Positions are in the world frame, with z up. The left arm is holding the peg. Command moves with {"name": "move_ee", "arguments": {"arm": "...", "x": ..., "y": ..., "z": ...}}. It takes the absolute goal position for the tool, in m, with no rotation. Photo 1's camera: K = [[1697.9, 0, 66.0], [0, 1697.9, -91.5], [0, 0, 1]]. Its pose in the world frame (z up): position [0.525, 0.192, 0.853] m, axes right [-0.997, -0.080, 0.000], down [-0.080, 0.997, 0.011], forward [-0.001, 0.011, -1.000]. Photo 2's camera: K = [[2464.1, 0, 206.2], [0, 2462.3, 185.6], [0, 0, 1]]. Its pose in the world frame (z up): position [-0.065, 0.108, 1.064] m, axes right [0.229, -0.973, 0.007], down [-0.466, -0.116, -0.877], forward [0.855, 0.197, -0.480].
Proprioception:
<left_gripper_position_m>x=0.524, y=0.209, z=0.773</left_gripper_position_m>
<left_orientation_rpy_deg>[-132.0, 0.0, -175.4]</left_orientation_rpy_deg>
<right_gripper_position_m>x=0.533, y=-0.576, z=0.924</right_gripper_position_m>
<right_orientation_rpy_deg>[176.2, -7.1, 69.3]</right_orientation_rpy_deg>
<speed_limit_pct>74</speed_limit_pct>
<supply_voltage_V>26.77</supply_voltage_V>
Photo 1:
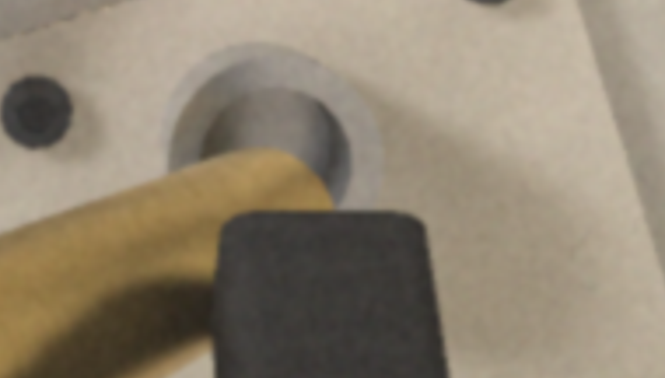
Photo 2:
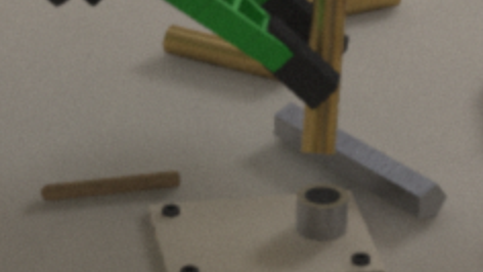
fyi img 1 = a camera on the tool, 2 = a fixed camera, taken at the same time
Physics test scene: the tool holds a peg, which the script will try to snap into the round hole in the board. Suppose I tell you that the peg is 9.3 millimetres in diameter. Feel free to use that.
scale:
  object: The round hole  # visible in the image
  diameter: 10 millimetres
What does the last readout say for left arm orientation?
[-132.0, 0.0, -175.4]
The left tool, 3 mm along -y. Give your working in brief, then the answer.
Now at x=0.524, y=0.209, z=0.773
Move by x=0.000, y=-0.003, z=0.000
x: 0.524 + 0.000 = 0.524
y: 0.209 - 0.003 = 0.206
z: 0.773 + 0.000 = 0.773
Answer: {"name": "move_ee", "arguments": {"arm": "left", "x": 0.524, "y": 0.206, "z": 0.773}}
